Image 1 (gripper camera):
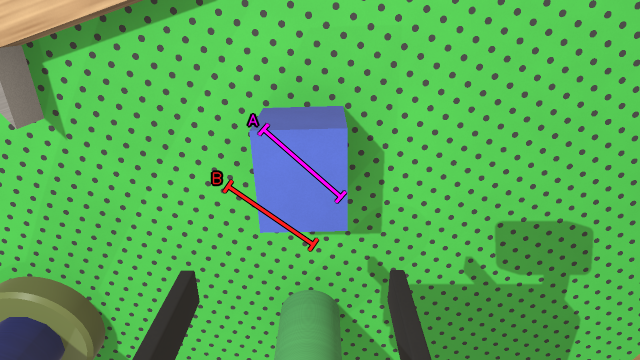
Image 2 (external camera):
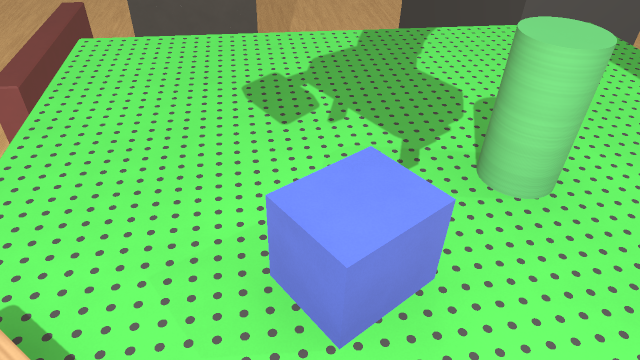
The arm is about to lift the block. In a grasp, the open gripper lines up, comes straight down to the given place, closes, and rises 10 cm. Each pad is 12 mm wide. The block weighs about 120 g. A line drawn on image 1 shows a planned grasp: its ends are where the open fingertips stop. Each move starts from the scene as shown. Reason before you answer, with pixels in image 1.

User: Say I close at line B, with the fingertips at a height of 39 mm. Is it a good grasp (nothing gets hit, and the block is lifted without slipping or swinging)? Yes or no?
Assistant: Open fingertips: (228, 186) and (313, 244)
Way in: clear.
The fingers overlap it by 8 mm from their tips.
They meet a corner or a slope.
That's too steep for friction to hold.
Answer: No

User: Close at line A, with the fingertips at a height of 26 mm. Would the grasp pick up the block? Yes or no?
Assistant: Open fingertips: (263, 129) and (340, 196)
Way in: a finger hits the block at (340, 224).
Answer: No
